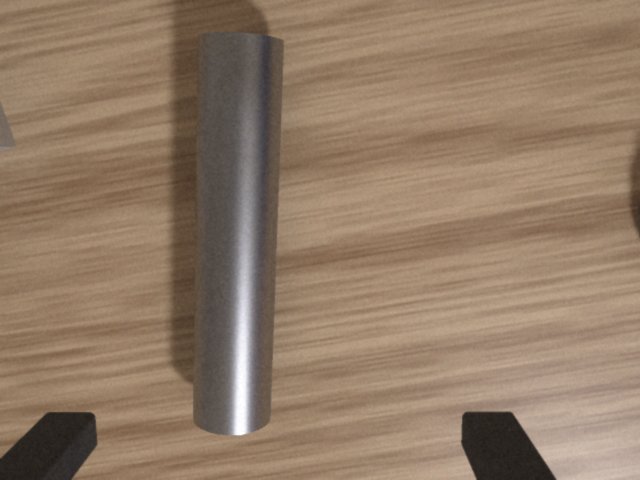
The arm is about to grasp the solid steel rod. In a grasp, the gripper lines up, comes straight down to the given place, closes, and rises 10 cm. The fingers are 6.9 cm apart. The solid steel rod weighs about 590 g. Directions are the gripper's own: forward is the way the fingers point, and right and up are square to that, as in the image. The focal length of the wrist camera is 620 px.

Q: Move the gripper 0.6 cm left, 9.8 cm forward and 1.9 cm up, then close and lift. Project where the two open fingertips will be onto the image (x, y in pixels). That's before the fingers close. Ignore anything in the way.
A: (181, 244) and (383, 243)

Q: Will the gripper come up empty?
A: No.

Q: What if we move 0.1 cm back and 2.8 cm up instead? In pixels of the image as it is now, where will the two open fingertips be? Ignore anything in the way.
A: (83, 285) and (467, 283)

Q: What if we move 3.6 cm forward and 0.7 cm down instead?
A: (152, 390) and (429, 389)

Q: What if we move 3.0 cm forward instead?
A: (143, 370) and (434, 369)

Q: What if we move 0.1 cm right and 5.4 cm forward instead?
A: (174, 337) and (424, 337)
